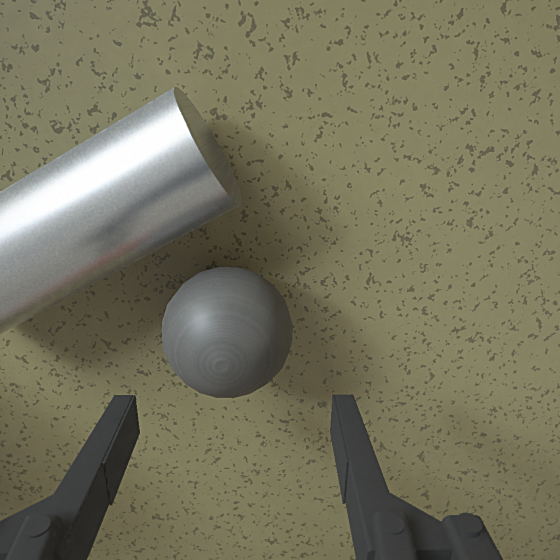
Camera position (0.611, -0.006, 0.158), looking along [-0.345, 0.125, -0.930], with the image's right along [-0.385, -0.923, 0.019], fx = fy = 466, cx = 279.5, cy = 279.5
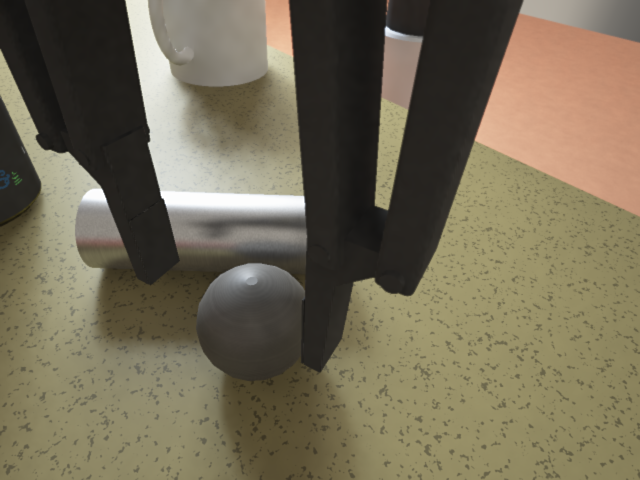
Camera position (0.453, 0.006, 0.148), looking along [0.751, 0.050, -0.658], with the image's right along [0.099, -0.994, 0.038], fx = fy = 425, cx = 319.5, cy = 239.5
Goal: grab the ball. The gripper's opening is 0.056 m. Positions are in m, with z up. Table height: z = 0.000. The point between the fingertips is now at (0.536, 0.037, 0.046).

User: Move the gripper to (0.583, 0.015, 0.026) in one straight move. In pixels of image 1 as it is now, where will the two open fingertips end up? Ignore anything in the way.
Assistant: (141, 222) and (335, 223)

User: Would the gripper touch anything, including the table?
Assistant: Yes

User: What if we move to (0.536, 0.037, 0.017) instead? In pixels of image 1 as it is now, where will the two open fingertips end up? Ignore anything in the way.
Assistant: (159, 362) and (321, 362)

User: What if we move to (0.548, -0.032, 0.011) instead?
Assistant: (330, 251) and (497, 251)

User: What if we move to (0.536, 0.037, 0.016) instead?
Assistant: (160, 359) and (320, 359)
